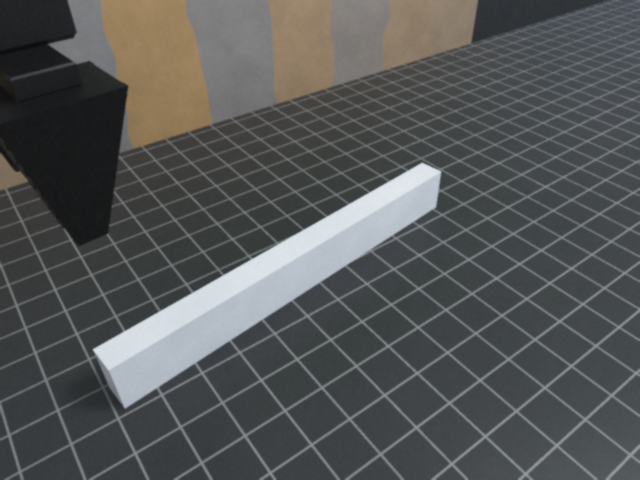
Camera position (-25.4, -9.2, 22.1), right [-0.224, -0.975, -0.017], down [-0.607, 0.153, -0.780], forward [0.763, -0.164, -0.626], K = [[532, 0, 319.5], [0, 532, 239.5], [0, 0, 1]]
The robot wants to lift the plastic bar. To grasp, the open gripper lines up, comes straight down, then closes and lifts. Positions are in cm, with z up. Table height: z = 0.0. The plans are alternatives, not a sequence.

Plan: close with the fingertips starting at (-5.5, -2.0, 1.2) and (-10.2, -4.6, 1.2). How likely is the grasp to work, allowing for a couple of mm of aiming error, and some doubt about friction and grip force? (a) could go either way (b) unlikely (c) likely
c

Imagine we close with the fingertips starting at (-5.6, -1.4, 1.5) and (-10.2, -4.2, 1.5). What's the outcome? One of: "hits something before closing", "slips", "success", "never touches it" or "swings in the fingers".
success

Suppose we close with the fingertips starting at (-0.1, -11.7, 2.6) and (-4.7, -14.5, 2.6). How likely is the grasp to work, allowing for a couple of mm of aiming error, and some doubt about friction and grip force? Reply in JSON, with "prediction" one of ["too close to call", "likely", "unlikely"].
{"prediction": "too close to call"}

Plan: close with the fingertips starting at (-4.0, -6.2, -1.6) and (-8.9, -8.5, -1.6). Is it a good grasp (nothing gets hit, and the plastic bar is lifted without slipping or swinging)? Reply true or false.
false

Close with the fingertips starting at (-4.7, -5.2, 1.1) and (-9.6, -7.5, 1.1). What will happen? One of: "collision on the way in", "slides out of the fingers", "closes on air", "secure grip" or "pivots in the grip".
secure grip
